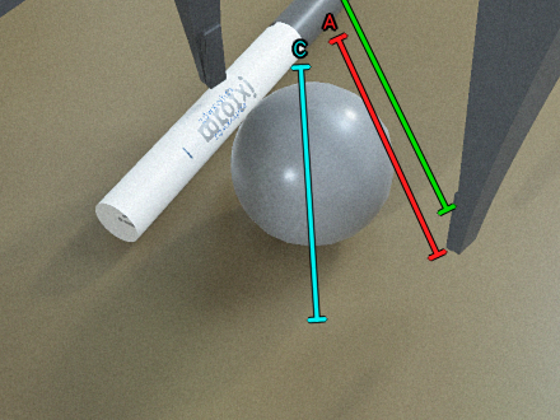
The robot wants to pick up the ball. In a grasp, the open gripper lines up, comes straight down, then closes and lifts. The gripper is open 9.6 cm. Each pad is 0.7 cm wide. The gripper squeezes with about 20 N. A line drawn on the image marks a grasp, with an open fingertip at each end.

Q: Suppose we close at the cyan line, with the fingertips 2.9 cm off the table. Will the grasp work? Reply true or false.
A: true
